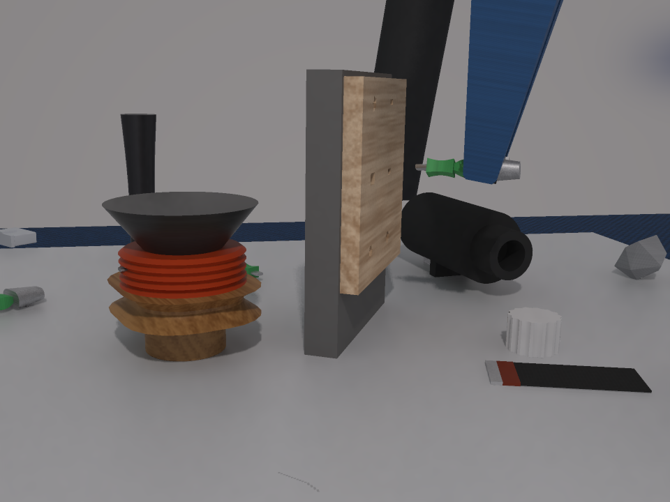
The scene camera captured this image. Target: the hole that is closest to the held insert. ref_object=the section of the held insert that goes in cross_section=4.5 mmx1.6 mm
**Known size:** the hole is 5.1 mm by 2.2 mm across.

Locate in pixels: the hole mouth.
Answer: [389, 171]

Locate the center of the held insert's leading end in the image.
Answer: [416, 167]

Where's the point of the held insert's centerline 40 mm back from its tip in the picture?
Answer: [519, 170]

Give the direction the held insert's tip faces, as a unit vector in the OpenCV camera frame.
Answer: [-0.95, -0.06, 0.30]

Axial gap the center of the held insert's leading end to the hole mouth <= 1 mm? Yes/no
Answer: no

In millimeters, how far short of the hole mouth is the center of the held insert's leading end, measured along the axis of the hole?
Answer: 11.3 mm

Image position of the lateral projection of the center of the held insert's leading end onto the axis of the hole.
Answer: [417, 172]

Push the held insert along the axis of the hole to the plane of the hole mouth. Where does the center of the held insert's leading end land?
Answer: [388, 165]

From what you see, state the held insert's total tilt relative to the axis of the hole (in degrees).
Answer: 2 degrees
